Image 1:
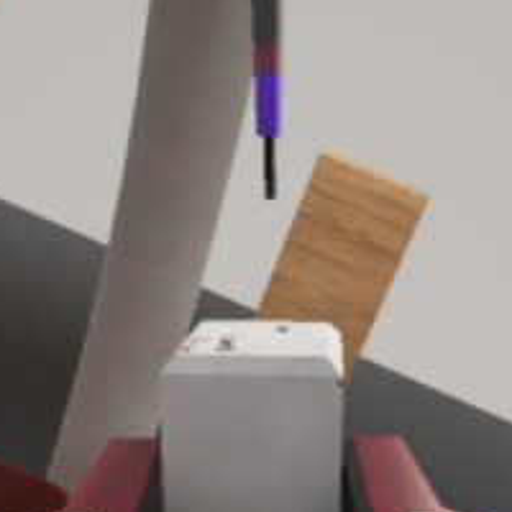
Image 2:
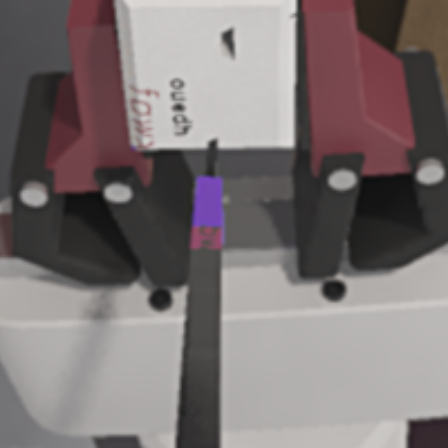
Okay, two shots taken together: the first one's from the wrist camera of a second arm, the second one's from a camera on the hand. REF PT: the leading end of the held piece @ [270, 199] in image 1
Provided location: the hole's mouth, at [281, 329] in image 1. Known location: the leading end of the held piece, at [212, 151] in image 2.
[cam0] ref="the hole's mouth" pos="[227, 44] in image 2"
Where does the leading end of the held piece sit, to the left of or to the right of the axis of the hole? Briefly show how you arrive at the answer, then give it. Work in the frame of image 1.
Tip at [270, 199], hole at [281, 329]
Gap along the axis ≈ 19.2 mm
Pushed straight in, it lands at [269, 330]
Its miss has a component of 11.6 px left
Scale that way ≈ 6.65 px/mm
Offset = 11.6 / 6.65 = 1.7 mm
Answer: Left
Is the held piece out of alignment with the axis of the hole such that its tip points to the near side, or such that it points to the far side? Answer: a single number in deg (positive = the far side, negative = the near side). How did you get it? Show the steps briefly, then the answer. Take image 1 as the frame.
If it were straight, the held piece would be seen about 88° from end-on
It's seen about 90° from end-on
Its back end leans 90 - 88 = 2° to the far side, so its tip points to the near side
Answer: -2
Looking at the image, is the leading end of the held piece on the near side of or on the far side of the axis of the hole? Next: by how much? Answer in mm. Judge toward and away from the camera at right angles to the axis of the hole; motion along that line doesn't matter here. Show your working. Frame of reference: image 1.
Image 1: tip at [270, 199], hole at [281, 329]
Image 2: tip at [212, 151], hole at [227, 44]
Let g be the gap along the axis, d the offset away from image 1's camera, and s the offset to the right in image 1
s ≈ -1.7 mm
In image 1 it looks 18.6 mm out along the axis: 0.98 g + 0.18 d = 18.6
In image 2 it looks 12.9 mm out along the axis: 0.61 g - 0.79 d - 0.08 s = 12.9
Solving: g = 19.2 mm, d = -1.3 mm
Answer: 1.3 mm to the near side
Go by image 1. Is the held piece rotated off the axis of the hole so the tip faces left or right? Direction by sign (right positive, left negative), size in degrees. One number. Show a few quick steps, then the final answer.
Tip at [270, 199]
20 mm back along its center line: [268, 51]
If it were straight, that would be at [270, 50]
The difference has a component of 2.2 px left
At about 7.23 px/mm, that's 2.2 / 7.23 = 0.3 mm
Its back end leans asin(0.3 / 20) = 1° that way, so its tip points right
Answer: +1
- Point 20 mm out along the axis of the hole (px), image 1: [282, 193]
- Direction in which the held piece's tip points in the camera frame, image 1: [0.01, 0.97, 0.23]
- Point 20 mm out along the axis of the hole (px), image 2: [226, 146]
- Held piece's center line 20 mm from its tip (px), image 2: [206, 275]
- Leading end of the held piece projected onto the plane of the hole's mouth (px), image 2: [215, 53]
